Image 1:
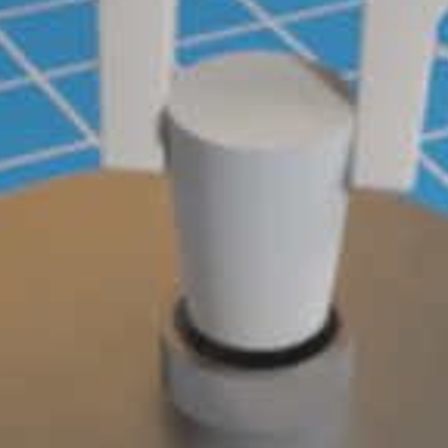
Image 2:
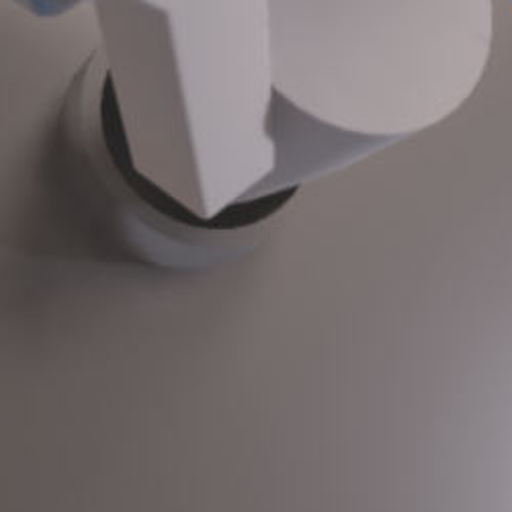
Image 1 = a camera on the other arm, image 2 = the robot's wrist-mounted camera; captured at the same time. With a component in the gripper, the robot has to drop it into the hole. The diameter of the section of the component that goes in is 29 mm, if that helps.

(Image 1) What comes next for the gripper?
It's lined up and straight, so guide it straight in.
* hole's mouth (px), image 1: (256, 319)
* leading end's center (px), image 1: (257, 306)
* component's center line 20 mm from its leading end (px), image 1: (259, 210)
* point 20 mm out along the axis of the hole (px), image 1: (259, 224)
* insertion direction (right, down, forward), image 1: [-0.06, 0.71, 0.70]
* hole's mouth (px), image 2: (211, 118)
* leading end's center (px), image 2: (217, 110)
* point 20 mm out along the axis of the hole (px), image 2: (271, 66)
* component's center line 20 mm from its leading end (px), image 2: (279, 58)
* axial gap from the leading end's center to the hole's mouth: 2.7 mm
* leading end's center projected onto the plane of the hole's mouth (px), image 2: (210, 117)
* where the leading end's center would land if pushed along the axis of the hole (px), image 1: (256, 318)

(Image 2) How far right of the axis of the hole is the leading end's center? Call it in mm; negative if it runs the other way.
-0.1
